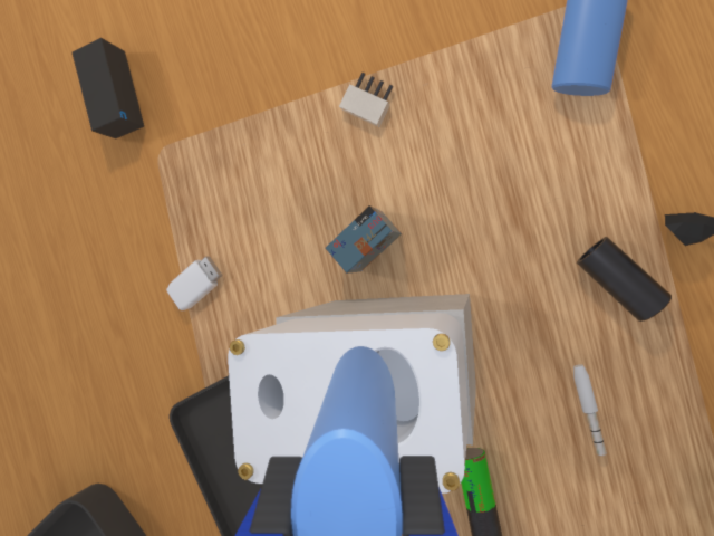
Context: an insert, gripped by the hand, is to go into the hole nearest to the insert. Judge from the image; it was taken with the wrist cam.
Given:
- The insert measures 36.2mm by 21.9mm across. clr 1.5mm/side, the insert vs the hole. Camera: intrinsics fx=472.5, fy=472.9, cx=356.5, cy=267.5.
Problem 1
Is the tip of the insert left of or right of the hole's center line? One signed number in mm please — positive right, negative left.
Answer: -1.9

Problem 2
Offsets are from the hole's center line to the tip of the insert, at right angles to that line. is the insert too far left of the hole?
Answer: yes

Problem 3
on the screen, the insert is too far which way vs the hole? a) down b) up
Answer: b

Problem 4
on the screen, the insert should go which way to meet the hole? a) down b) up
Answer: a

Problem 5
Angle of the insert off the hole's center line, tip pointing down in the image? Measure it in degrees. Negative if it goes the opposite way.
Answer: -4

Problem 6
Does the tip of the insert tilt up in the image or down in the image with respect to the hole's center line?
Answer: up

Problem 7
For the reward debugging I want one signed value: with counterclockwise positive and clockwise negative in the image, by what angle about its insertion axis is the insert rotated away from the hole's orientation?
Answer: -3°

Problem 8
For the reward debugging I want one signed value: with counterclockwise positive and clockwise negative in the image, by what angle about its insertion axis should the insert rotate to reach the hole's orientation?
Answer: 3°

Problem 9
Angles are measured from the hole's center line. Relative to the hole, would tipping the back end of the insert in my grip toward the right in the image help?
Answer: No

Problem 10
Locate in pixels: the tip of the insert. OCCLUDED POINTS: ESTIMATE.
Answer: [362, 397]

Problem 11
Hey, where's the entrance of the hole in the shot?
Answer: [388, 397]

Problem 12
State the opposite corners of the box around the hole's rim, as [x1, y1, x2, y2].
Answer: [358, 349, 418, 444]

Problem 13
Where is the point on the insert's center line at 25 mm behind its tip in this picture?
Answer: [358, 429]

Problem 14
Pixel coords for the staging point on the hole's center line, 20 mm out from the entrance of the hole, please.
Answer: [377, 412]

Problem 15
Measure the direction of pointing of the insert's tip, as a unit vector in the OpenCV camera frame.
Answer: [0.06, -0.08, 0.99]

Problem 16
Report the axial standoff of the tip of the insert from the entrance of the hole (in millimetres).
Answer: 34.9

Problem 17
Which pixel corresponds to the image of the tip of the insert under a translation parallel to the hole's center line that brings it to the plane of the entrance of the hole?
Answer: [383, 373]

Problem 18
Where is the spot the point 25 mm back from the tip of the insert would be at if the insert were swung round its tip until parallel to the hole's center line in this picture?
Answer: [340, 423]

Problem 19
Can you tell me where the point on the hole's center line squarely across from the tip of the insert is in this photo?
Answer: [368, 426]

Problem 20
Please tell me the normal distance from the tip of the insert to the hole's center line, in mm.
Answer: 9.8
